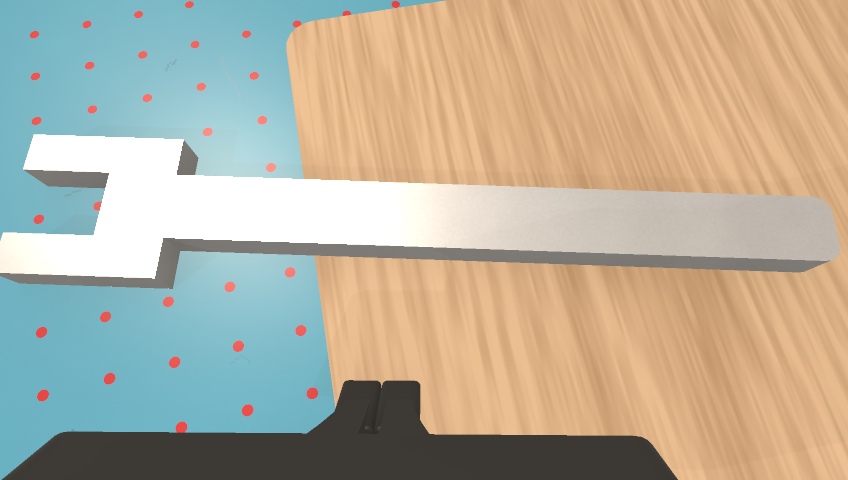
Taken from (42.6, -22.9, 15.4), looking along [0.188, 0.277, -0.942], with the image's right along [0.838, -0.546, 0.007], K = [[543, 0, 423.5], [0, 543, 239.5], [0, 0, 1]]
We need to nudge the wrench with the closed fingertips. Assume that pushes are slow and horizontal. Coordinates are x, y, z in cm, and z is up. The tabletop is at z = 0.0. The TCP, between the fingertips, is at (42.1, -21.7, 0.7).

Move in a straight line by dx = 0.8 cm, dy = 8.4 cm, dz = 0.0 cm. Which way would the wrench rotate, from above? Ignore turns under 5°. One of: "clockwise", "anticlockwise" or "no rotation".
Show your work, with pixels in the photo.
The push goes from (381, 401) to (260, 145).
In the photo, it goes mostly up.
The center of mass is at (385, 220).
The push's line passes left of the center of mass.
Pushing up, left of the center of mass, turns it clockwise.
Answer: clockwise
